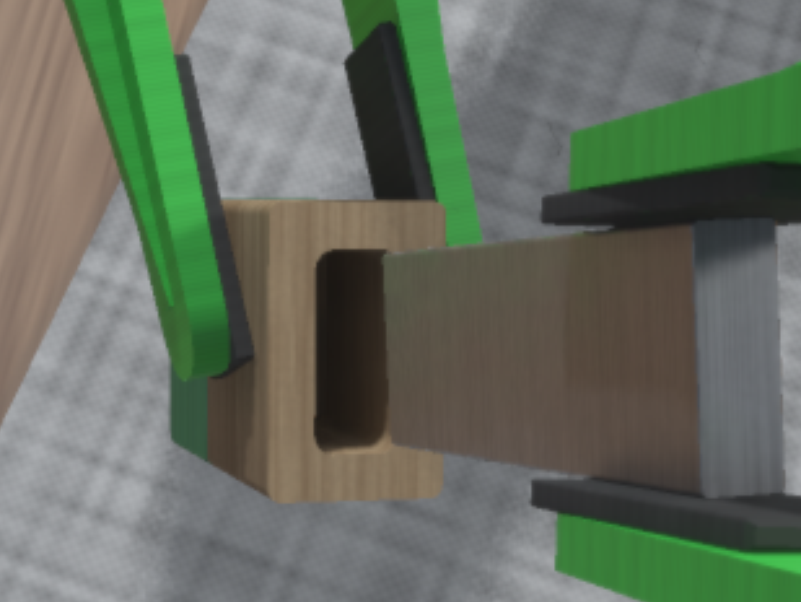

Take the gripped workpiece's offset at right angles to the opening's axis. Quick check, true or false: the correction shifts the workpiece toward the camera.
False
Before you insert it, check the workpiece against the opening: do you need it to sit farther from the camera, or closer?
Farther
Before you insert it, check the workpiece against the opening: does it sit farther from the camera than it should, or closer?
Closer
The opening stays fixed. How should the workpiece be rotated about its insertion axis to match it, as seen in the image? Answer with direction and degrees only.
clockwise 2 degrees
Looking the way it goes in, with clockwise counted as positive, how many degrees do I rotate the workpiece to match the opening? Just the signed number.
+2
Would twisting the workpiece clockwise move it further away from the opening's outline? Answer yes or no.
No
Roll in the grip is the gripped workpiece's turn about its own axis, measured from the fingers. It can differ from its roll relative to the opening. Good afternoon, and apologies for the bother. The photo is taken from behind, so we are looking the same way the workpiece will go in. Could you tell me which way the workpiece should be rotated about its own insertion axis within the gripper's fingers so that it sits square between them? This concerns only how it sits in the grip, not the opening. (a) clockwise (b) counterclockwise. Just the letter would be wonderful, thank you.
a
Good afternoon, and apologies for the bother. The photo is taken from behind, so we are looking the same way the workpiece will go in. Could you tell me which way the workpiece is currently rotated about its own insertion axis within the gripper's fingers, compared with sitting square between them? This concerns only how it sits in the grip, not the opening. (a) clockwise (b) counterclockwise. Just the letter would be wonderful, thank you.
b
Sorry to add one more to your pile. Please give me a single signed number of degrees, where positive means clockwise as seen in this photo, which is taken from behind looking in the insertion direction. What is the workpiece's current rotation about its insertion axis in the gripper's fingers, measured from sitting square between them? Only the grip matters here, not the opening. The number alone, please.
-5
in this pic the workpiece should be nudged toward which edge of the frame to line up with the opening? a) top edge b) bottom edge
b
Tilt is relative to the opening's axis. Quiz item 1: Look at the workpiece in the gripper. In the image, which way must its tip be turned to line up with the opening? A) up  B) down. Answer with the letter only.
A
